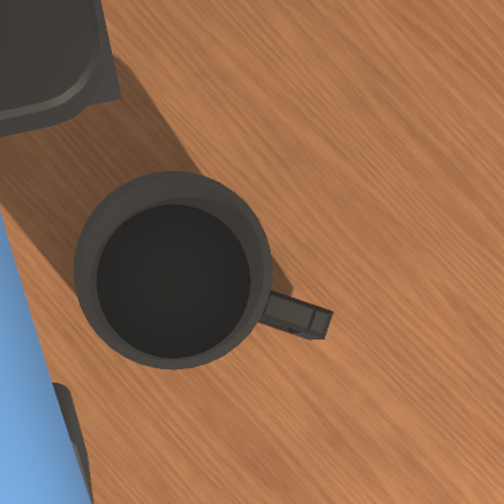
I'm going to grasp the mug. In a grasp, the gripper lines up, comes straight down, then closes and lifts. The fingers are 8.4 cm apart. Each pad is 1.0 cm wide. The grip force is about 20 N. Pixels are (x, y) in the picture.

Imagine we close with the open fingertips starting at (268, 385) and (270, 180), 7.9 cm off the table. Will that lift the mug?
Yes
